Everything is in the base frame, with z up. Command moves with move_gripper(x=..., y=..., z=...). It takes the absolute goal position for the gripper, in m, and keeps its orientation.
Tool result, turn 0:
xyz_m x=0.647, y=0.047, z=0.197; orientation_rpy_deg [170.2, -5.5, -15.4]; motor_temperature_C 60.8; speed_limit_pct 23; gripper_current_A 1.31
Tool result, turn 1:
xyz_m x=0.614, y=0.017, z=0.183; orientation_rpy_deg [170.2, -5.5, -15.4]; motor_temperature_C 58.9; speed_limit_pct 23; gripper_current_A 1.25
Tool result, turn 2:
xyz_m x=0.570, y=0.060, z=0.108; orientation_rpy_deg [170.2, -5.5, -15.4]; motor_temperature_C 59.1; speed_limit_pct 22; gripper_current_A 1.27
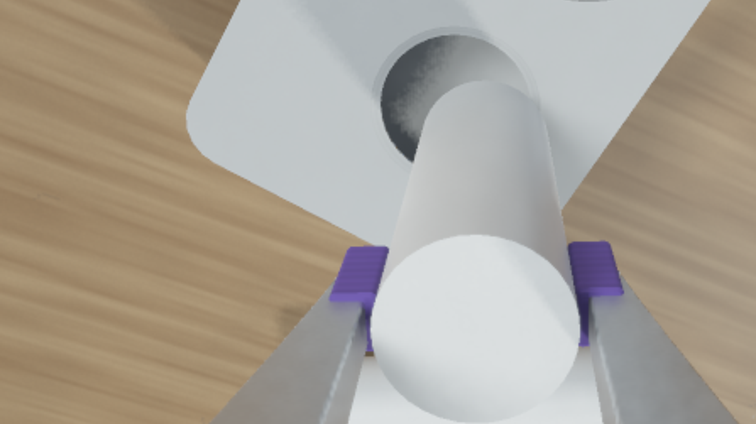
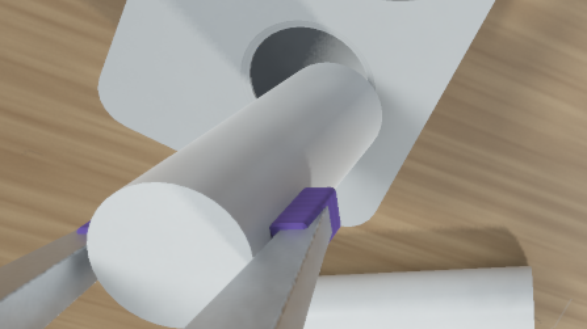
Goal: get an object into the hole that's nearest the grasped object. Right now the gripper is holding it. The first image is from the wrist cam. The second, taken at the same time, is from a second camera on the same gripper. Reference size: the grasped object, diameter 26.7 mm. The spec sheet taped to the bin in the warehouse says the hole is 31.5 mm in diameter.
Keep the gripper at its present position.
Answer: move_gripper(x=0.570, y=0.060, z=0.108)
